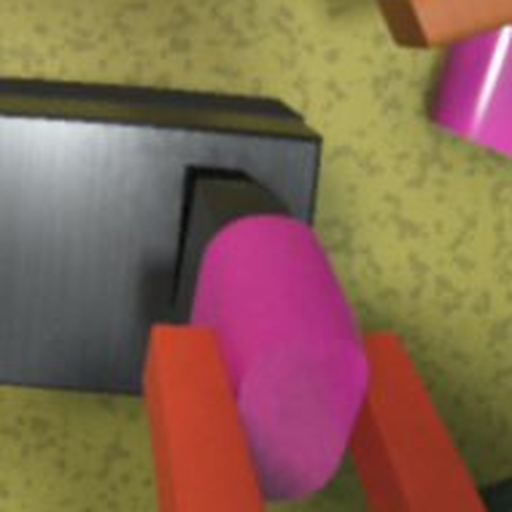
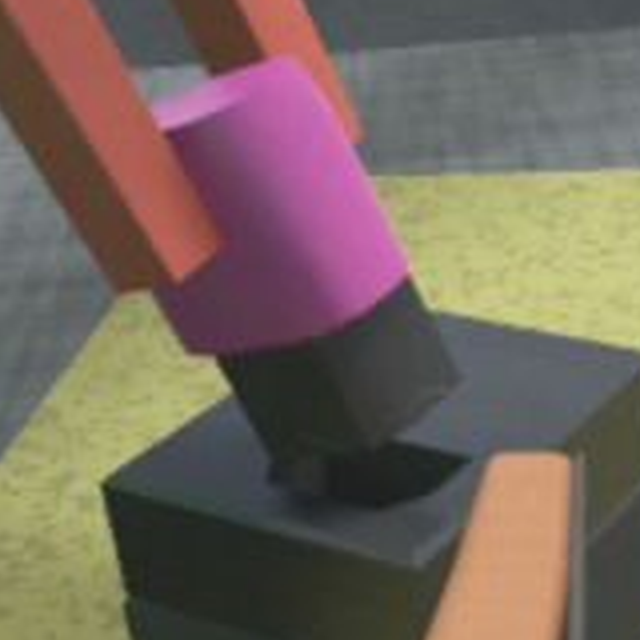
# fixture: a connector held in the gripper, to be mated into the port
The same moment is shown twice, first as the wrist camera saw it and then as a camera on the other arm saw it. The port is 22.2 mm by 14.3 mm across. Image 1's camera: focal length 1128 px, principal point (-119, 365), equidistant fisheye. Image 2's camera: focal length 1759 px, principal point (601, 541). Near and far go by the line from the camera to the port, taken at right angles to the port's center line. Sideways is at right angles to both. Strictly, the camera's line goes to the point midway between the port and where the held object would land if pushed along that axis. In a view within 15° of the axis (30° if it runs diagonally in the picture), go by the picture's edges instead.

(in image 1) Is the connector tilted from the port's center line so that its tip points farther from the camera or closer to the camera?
closer
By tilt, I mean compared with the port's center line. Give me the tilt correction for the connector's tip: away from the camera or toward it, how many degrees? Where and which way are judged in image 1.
Away from the camera, 20°
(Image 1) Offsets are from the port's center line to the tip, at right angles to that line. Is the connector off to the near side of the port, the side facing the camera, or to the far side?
near
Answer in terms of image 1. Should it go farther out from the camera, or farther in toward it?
Farther out from the camera, 1 mm.
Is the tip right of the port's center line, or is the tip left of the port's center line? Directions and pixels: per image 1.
right
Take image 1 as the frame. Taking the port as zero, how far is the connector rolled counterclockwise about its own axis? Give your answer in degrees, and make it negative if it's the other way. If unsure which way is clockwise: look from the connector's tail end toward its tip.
0
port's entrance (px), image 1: (224, 240)
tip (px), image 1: (231, 244)
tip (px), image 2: (357, 422)
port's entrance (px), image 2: (358, 467)
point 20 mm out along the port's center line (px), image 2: (334, 305)
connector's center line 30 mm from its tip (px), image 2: (225, 180)
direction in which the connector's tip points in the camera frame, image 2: [0.39, 0.81, 0.45]
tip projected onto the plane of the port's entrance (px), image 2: (363, 469)
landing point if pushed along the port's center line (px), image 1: (226, 234)
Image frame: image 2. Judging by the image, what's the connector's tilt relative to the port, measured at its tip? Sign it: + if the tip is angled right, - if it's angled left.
19°
